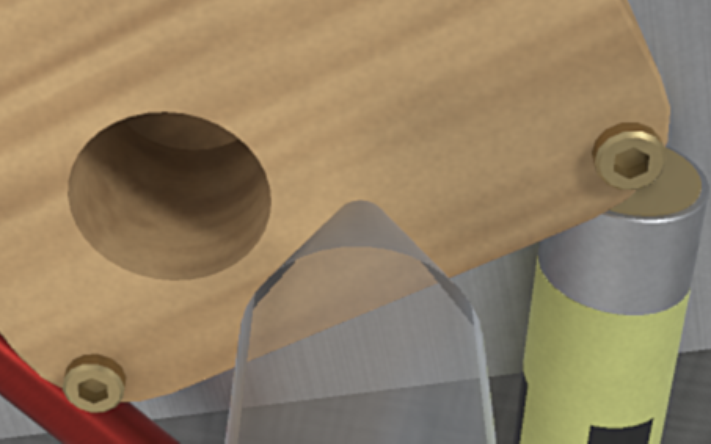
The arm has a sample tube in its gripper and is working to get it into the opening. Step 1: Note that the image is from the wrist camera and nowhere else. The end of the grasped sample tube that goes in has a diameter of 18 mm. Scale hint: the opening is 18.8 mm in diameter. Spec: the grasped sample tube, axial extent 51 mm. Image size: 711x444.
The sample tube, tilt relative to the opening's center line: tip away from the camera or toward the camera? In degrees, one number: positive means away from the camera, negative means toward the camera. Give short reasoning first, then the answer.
Tip at (360, 222)
20 mm back along its center line: (359, 383)
If it were straight, that would be at (368, 391)
The difference has a component of 7.6 px toward the camera
At about 10.76 px/mm, that's 7.6 / 10.76 = 0.7 mm
Its tail end leans asin(0.7 / 20) = 2° that way, so its tip points away from the camera
Answer: 2
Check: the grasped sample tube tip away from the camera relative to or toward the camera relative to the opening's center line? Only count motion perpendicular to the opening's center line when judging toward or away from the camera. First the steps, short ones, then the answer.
Tip at (360, 222), opening at (169, 198)
Gap along the axis ≈ 8.3 mm
Pushed straight in, it lands at (358, 166)
Its miss has a component of 45.1 px toward the camera
Scale that way ≈ 9.15 px/mm
Offset = 45.1 / 9.15 = 4.9 mm
Answer: Toward
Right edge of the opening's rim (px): (271, 206)
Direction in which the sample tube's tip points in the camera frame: [0.10, -0.41, 0.91]
